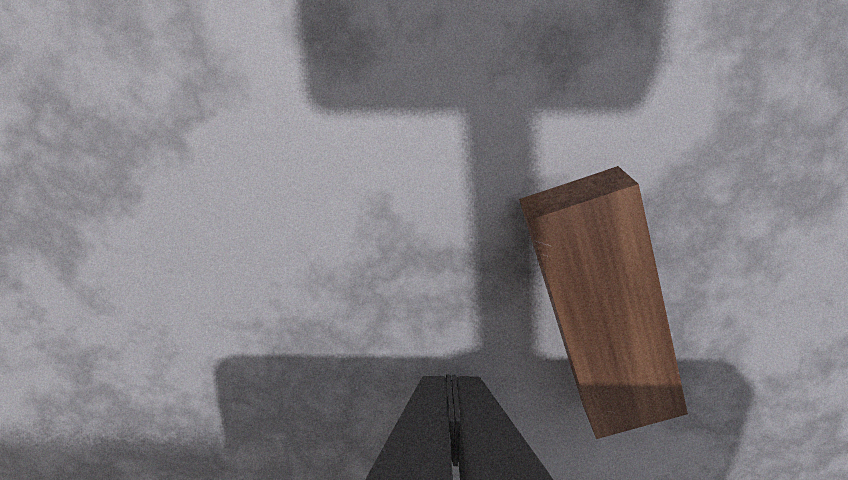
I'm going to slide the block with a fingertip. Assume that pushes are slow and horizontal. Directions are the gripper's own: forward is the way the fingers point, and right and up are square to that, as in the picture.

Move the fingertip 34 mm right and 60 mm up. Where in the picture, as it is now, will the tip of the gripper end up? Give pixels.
(618, 174)

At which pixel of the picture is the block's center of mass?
(606, 310)

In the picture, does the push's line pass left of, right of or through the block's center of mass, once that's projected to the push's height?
Left of it

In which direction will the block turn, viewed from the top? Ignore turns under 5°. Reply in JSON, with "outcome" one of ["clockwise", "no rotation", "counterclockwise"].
{"outcome": "clockwise"}
